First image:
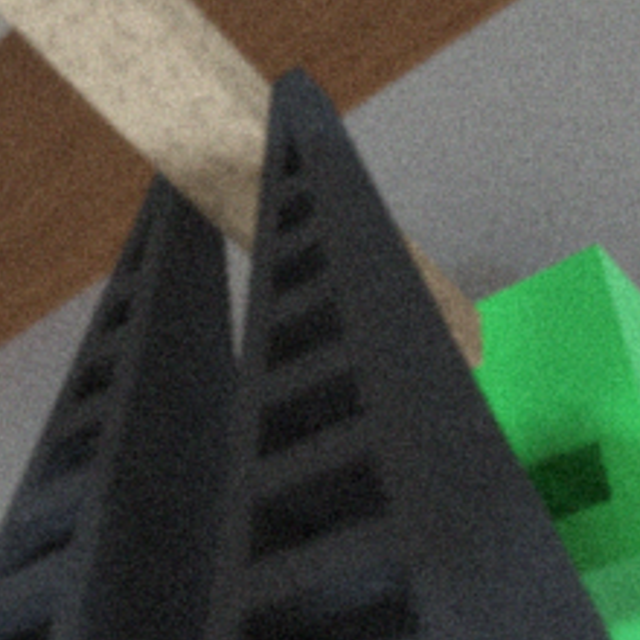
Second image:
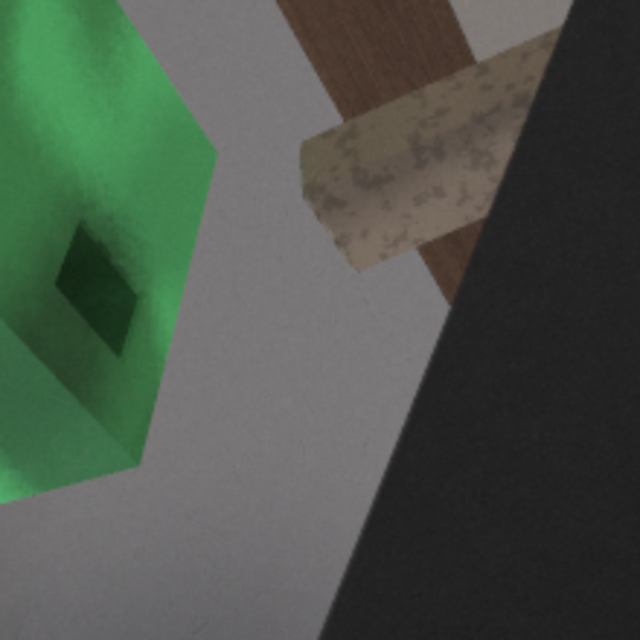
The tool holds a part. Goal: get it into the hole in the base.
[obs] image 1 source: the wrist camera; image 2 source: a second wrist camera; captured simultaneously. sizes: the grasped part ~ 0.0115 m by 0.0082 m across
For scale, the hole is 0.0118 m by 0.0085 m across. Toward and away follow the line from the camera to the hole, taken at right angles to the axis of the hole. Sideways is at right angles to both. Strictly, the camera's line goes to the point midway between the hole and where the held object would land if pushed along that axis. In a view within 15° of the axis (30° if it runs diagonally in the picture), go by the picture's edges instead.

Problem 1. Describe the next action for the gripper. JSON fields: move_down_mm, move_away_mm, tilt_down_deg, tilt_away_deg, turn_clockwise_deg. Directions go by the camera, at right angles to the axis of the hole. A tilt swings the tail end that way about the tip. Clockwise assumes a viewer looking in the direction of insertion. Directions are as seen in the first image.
{"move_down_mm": 1.0, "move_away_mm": -1.8, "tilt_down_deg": 2, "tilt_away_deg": -8, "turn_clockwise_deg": 0}
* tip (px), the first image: [443, 363]
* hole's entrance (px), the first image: [559, 483]
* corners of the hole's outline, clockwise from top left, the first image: [513, 471], [596, 437], [610, 497], [522, 530]
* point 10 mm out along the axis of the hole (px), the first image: [514, 442]
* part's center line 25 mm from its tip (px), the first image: [299, 215]
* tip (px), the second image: [324, 209]
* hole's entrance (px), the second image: [102, 290]
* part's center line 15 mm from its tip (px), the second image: [461, 148]
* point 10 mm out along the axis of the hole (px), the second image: [192, 263]
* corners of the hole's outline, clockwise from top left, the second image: [82, 221], [141, 295], [123, 359], [58, 284]
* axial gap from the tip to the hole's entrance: 2.42 cm
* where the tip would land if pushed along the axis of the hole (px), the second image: [107, 274]
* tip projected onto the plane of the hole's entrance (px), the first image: [556, 469]

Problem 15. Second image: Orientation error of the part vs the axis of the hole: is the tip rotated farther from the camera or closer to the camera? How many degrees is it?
5.1° closer

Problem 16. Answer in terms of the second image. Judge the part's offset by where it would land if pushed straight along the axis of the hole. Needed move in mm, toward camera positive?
1.6 mm

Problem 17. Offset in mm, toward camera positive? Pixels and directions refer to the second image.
-1.6 mm
